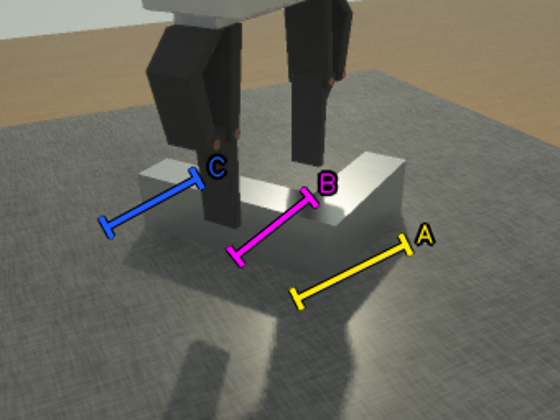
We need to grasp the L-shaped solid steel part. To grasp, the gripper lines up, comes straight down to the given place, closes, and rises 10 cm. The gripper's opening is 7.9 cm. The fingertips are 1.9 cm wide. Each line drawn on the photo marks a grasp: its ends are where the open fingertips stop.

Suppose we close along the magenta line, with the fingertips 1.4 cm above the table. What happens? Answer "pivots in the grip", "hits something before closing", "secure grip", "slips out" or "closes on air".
secure grip
